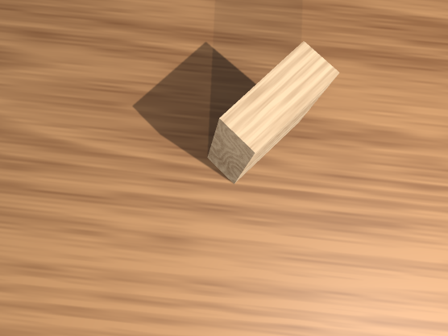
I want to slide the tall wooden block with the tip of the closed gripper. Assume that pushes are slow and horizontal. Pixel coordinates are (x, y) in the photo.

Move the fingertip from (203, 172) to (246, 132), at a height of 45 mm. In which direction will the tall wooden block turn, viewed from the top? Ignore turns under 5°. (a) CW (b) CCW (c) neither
c
